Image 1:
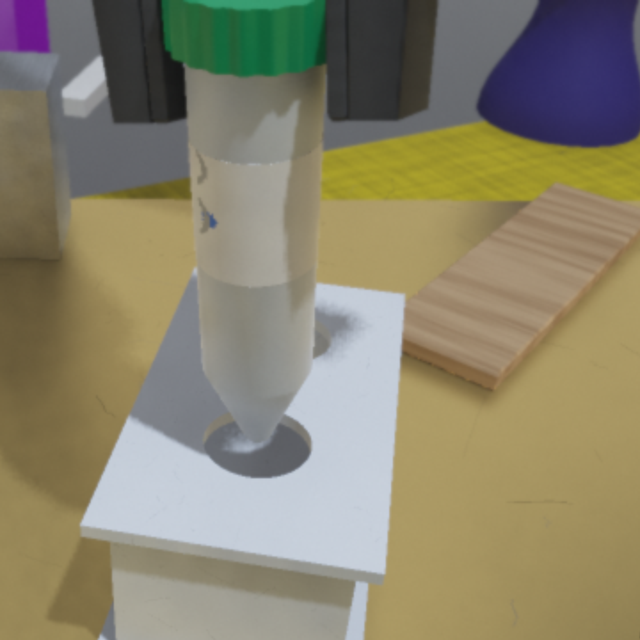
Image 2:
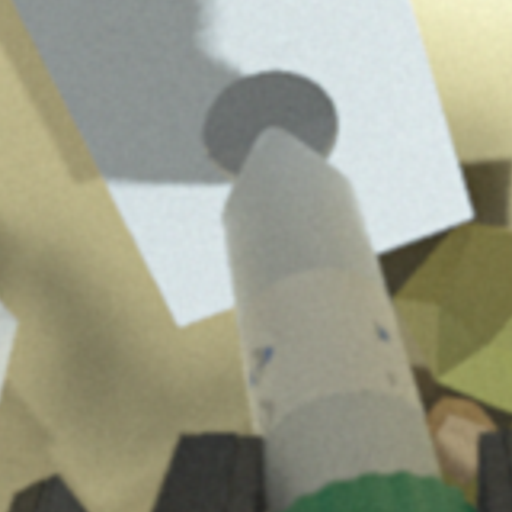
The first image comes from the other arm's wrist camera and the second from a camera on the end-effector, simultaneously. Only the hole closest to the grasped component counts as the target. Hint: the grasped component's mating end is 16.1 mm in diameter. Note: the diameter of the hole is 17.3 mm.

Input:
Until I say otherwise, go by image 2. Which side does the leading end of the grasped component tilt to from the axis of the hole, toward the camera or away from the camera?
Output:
toward
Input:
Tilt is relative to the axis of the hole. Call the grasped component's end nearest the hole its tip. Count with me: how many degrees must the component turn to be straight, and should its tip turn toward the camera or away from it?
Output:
4.9 degrees, away from the camera.
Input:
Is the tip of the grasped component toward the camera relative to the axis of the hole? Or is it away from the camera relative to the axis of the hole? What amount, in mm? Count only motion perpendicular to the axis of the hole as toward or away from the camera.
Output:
away, 0.2 mm
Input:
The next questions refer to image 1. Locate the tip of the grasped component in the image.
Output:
[257, 433]
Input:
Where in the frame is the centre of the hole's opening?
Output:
[257, 441]
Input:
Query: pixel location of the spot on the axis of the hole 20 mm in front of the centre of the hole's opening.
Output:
[265, 335]
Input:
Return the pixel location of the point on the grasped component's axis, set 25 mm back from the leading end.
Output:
[256, 302]
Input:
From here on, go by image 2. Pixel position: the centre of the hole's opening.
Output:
[271, 132]
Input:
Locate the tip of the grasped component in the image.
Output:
[273, 140]
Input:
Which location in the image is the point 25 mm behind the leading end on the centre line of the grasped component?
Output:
[304, 275]
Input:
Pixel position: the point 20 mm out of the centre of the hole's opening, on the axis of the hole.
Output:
[299, 221]
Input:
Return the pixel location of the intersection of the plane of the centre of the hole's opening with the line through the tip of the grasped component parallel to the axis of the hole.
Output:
[271, 133]
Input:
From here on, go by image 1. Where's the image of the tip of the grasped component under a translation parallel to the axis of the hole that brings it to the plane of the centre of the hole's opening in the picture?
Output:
[257, 442]
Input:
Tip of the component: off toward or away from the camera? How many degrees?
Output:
Away, 4.4°
